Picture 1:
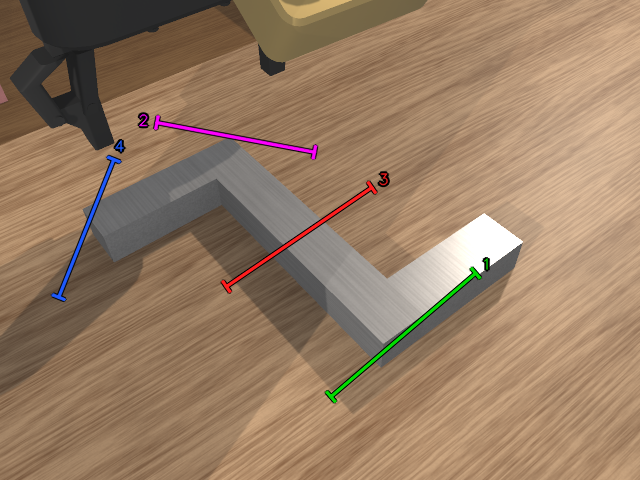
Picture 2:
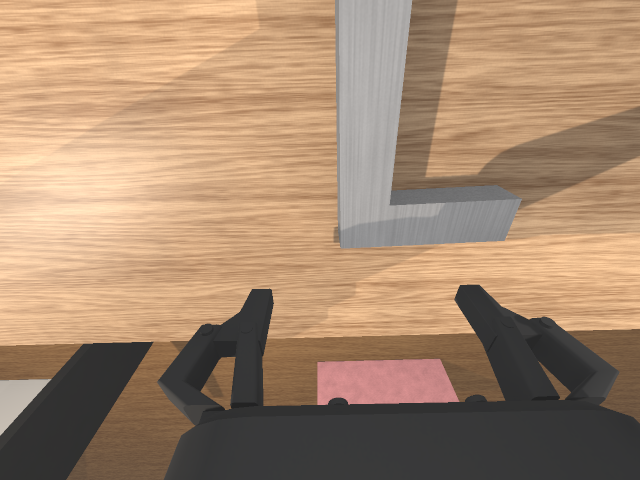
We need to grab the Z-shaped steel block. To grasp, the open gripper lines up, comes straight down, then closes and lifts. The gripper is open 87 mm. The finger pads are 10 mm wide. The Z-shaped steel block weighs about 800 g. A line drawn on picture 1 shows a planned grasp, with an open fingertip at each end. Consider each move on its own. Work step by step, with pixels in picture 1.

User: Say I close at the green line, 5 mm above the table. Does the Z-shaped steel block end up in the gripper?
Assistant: Open fingertips: (330, 396) and (475, 273)
Way in: a finger hits the Z-shaped steel block at (491, 260).
Answer: No.

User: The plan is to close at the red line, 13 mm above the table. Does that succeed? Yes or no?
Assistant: Open fingertips: (226, 286) and (371, 187)
Way in: clear.
The fingers overlap it by 5 mm from their tips.
Width at the pads: 22 mm
Once gripped, the pads press on it head-on.
Weight: about 800 g
Center of mass: (296, 238), 3 mm horizontally from the middle of where it's gripped
The pads can hold that.
Answer: Yes
